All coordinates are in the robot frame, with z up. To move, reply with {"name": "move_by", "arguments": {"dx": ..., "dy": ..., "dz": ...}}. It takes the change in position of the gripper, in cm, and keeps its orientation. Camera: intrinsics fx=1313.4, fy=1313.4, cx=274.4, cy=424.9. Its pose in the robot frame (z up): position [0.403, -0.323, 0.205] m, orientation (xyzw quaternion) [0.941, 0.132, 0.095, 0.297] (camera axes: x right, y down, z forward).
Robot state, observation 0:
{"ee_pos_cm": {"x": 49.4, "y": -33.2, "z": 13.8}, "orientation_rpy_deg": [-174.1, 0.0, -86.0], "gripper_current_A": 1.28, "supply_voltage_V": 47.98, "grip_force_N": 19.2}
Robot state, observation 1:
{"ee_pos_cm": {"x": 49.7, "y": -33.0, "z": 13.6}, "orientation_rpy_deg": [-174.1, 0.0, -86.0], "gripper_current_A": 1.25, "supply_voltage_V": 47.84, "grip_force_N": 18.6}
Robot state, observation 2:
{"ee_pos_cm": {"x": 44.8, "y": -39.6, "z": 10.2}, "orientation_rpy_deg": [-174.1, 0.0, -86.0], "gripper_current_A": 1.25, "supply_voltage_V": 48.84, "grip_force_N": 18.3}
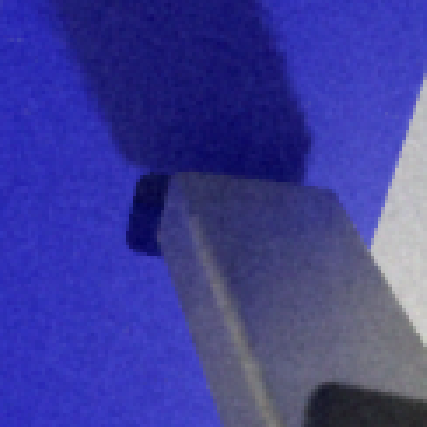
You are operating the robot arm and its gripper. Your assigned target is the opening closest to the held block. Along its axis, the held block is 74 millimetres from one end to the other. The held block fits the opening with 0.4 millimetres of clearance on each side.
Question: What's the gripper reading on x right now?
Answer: 44.8

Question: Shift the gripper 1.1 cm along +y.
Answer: {"name": "move_by", "arguments": {"dx": 0.0, "dy": 1.1, "dz": 0.0}}

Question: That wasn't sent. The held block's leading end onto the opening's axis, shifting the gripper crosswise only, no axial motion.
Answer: {"name": "move_by", "arguments": {"dx": -0.2, "dy": -0.6, "dz": 0.0}}
